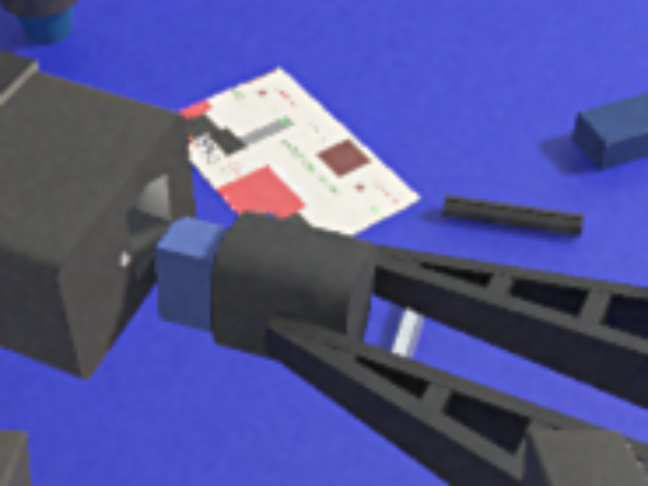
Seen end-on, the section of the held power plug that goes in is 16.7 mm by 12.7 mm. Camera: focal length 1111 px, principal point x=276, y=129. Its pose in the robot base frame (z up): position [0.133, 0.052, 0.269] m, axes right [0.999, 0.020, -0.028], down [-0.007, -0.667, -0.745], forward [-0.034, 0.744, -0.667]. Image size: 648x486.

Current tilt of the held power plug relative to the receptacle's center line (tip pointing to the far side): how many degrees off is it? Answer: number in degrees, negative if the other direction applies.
-3
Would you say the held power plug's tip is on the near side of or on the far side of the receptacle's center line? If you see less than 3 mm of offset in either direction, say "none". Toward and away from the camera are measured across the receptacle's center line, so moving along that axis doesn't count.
Far side
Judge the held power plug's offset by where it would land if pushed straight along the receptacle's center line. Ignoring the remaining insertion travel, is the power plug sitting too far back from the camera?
Yes.
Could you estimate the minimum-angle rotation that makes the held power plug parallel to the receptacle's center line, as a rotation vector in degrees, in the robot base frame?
[0, 0, -5]
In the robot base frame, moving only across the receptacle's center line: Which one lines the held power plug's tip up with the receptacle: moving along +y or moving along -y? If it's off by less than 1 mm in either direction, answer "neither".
neither
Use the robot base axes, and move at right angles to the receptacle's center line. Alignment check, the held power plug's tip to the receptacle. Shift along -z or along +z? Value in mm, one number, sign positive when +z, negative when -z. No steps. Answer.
+9
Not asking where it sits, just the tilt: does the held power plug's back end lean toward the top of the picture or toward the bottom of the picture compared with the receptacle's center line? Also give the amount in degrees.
Up, 4 deg
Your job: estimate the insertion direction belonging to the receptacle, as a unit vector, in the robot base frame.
[-0.92, 0.40, 0.00]
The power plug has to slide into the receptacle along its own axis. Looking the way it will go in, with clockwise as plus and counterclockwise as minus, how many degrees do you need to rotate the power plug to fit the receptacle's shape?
-10°
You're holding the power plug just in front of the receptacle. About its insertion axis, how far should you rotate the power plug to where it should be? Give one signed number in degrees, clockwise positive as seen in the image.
-10°
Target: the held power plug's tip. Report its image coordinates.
x=171, y=262
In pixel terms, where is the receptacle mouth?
x=150, y=222
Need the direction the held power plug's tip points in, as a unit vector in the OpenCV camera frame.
[-0.94, -0.20, 0.28]
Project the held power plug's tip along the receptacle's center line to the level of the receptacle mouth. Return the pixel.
x=154, y=256
